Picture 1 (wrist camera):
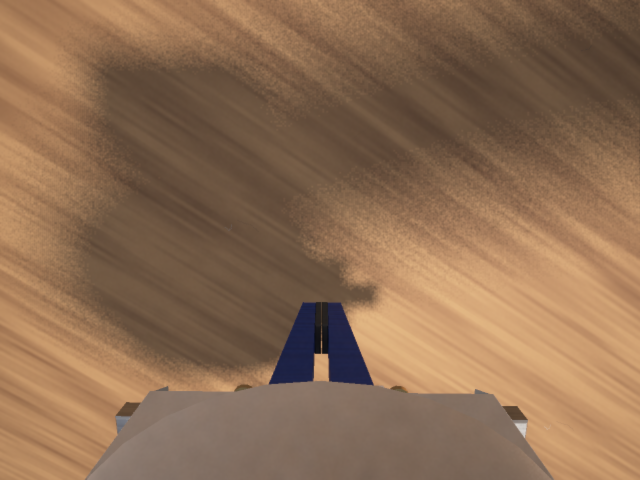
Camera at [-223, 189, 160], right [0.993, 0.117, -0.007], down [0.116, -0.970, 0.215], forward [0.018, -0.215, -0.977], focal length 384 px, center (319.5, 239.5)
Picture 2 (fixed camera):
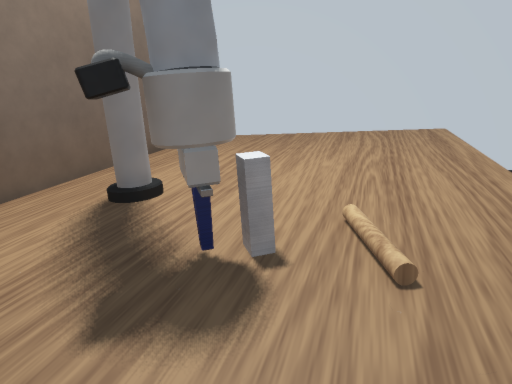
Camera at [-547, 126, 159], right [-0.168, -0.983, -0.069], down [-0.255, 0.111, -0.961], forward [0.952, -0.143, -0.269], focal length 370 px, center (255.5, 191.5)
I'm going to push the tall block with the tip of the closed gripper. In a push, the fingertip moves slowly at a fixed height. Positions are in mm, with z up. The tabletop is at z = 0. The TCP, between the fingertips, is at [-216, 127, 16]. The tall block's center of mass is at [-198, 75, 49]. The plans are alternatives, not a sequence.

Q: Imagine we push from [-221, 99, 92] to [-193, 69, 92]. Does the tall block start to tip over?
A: Yes

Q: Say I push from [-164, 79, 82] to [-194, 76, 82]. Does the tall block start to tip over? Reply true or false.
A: true

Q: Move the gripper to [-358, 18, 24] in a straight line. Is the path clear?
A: Yes.

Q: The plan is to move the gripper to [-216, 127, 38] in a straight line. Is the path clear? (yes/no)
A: yes

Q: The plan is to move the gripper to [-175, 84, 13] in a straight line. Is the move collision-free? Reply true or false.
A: false
